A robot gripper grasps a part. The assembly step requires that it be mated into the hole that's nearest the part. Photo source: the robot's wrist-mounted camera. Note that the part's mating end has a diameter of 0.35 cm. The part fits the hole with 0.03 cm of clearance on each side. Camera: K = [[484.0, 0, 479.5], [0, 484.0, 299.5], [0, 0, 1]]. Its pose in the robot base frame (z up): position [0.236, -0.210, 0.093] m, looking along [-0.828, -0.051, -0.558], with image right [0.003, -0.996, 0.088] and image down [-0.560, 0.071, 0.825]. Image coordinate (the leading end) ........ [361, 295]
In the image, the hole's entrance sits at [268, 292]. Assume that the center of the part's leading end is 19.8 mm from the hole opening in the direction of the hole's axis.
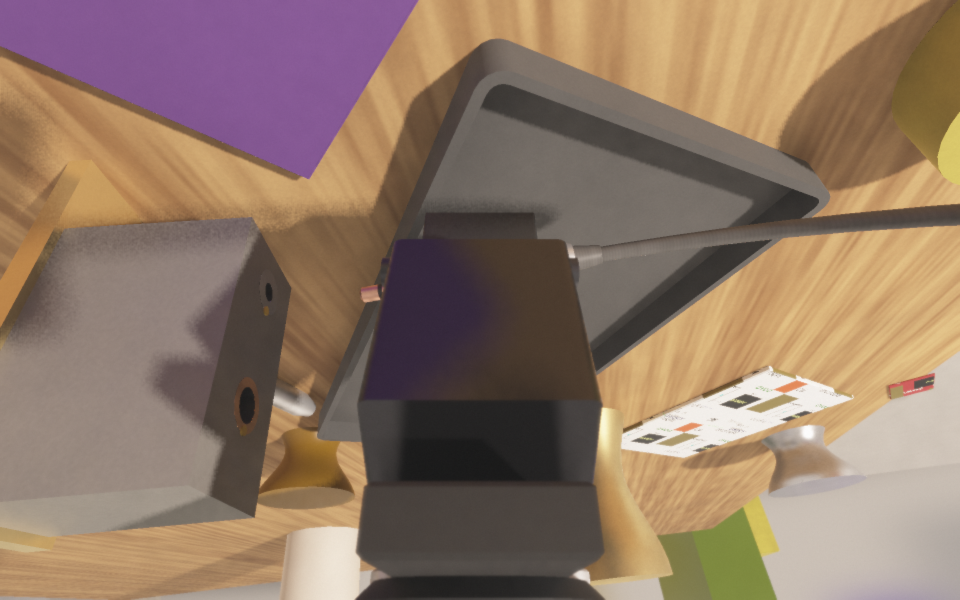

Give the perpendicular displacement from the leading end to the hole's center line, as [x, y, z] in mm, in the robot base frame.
[2.0, 0.0, -1.1]
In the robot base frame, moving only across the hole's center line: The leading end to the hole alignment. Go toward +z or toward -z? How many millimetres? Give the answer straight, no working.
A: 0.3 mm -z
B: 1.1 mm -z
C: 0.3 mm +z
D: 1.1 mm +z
B
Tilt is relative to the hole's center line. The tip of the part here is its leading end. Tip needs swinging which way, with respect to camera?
Toward the camera.
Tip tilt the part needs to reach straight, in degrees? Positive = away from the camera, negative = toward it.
-6°
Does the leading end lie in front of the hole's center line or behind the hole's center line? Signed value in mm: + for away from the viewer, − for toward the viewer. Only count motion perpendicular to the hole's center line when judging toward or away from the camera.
1.0
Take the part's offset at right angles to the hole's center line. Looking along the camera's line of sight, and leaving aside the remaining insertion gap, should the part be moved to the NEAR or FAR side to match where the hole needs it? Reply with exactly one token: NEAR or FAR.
NEAR
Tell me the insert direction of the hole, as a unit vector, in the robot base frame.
[0.00, 1.00, 0.00]
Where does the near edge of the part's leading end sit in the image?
[359, 295]
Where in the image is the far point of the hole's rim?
[272, 292]
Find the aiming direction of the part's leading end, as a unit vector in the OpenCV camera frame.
[-0.98, 0.17, 0.06]
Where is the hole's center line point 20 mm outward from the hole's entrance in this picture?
[360, 285]
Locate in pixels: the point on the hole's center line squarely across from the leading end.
[359, 285]
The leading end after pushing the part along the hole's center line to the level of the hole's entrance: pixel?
[271, 301]
